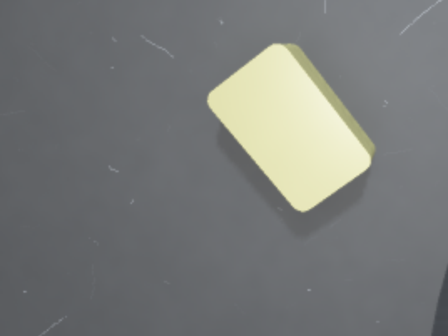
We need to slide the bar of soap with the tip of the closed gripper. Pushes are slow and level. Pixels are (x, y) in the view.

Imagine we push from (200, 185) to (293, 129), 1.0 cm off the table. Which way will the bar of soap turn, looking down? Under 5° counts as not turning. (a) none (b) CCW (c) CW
a
